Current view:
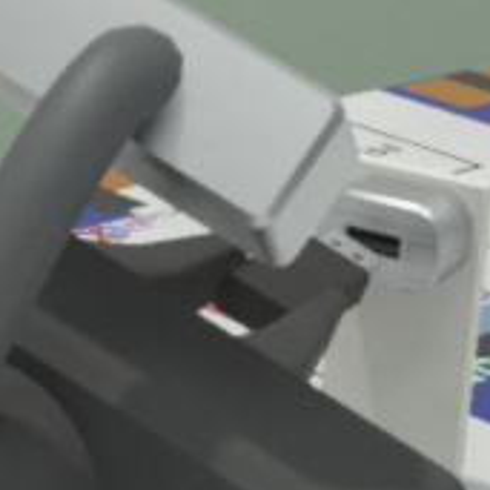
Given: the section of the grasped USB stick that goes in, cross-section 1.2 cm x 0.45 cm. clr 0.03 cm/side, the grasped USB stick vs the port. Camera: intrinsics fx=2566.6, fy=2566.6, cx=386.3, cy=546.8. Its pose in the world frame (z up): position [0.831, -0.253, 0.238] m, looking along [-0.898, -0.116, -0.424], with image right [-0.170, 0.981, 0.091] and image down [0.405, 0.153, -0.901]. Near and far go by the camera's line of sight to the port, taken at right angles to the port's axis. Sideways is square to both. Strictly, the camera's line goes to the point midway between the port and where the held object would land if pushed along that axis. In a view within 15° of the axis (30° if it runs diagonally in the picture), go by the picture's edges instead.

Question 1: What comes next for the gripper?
Roll the grasped USB stick 19 degrees counterclockwise, as seen from its rear end. Then guide it straight in.

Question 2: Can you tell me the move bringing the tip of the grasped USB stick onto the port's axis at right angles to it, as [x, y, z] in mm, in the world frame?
[0.0, 0.1, 0.0]

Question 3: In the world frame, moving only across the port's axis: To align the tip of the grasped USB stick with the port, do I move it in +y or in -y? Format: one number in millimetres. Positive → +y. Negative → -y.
0.1

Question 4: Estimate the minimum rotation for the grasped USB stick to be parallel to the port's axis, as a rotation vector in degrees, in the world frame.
[0, 0, 0]

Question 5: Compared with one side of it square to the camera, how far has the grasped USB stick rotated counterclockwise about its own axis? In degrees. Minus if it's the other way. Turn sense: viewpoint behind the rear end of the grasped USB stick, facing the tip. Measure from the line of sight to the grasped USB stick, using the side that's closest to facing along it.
32
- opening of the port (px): [372, 242]
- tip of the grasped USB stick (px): [355, 252]
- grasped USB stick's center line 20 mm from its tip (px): [311, 277]
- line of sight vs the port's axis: 30 degrees
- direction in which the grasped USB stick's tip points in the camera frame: [0.43, -0.35, 0.83]
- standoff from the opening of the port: 8.1 mm
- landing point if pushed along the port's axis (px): [372, 242]
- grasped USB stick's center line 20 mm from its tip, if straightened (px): [311, 277]
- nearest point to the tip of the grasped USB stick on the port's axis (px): [355, 252]
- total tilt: 0 degrees
